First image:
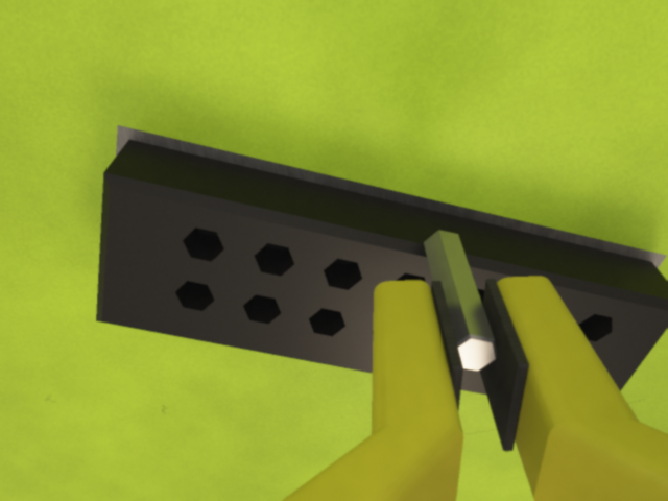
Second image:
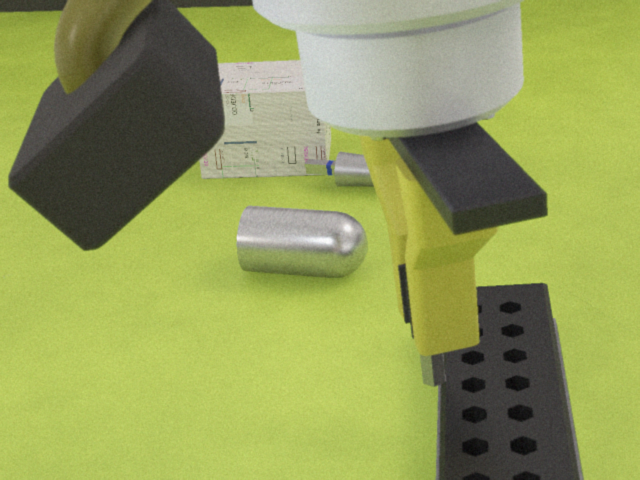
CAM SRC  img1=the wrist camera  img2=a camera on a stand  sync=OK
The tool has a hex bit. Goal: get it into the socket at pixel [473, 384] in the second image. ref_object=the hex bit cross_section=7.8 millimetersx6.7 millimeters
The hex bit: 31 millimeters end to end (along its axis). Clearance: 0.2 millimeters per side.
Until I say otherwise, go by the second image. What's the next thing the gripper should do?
Shift the hex bit 11.6 mm right and 3.5 mm to the near side. Then push it straight in.
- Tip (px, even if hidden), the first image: (442, 245)
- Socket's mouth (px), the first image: (409, 288)
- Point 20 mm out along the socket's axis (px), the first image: (421, 356)
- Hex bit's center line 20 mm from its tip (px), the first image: (461, 309)
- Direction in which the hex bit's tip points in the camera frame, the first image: [-0.01, -0.54, 0.84]
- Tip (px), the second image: (434, 380)
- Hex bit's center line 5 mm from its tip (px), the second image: (432, 367)
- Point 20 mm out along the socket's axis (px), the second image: (468, 329)
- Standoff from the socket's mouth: 0.1 mm
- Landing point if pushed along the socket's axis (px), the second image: (434, 380)
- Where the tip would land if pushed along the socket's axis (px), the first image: (442, 244)
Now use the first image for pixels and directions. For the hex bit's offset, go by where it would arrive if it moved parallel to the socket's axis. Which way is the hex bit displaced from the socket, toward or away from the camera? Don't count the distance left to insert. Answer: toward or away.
toward
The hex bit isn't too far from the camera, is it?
No, it isn't.
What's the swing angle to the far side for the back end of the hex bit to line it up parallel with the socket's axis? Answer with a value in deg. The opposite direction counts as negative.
0
